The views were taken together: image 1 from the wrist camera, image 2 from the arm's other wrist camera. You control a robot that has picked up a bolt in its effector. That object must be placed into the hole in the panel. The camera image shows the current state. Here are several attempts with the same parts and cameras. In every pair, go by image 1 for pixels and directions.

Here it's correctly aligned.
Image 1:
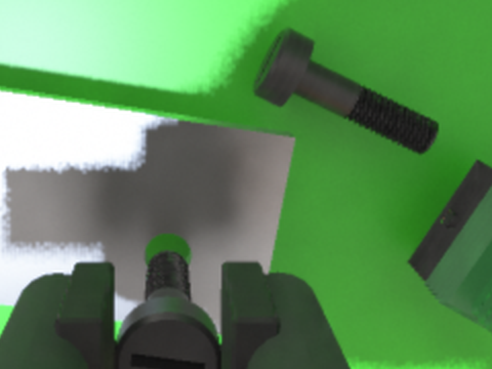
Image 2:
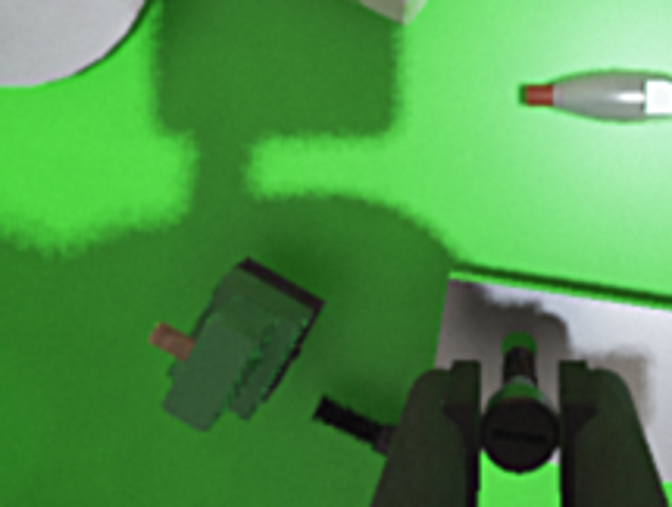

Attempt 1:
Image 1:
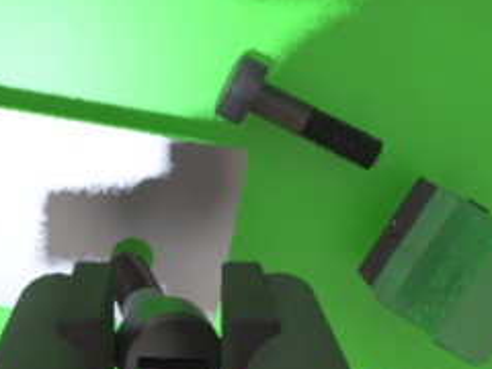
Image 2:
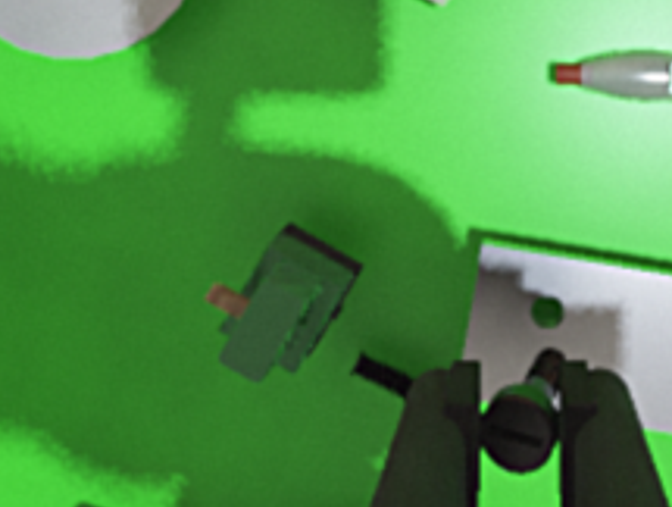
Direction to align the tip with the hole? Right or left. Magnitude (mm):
Right, 1 mm

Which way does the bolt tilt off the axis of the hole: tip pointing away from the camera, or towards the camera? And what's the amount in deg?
Towards, 0.6 degrees

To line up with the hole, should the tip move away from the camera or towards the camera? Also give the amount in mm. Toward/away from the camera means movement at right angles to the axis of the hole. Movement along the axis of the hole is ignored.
Away, 4 mm
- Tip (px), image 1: (125, 270)
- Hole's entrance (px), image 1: (132, 258)
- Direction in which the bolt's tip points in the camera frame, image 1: [-0.24, -0.24, 0.94]

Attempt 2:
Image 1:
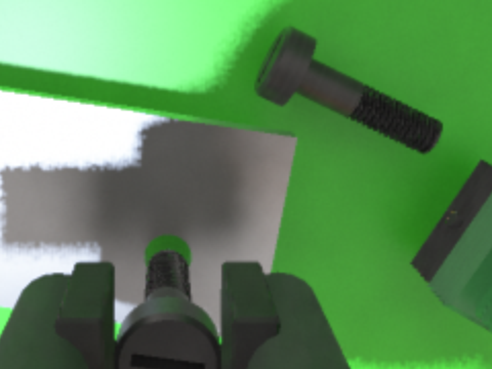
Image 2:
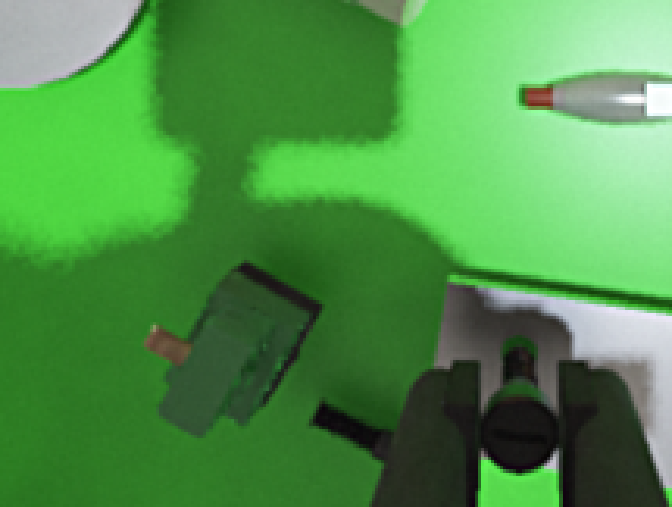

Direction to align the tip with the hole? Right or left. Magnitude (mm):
0 mm

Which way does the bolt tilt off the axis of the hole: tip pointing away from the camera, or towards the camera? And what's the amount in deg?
0.0 degrees

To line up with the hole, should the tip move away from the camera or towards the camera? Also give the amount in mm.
0 mm
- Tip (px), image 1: (167, 268)
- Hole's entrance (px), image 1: (167, 257)
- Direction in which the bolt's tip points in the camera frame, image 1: [-0.02, -0.24, 0.97]
